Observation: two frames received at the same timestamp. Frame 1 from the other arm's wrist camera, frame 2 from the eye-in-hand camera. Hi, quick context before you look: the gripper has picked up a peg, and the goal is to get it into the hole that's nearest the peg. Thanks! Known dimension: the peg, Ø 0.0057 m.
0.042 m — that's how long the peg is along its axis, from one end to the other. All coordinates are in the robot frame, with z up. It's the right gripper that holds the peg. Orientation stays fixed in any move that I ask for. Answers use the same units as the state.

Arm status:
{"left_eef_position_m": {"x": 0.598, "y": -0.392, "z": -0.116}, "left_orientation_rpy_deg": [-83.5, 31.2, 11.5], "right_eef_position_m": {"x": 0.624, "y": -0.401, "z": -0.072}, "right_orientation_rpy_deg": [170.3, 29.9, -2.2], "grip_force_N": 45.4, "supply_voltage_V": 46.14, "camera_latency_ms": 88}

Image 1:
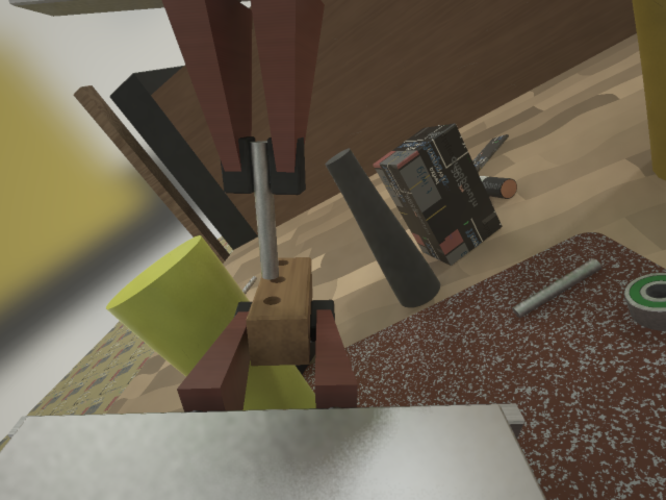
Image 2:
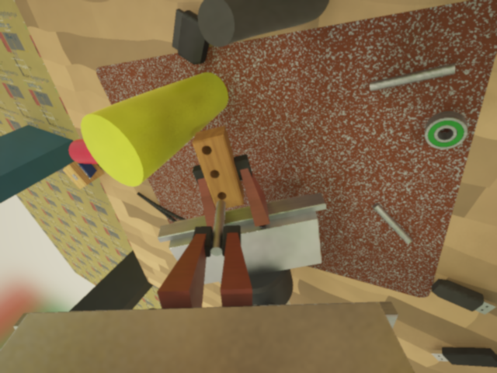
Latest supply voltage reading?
46.14 V

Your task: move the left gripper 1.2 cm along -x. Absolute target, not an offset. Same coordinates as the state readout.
{"x": 0.586, "y": -0.392, "z": -0.116}
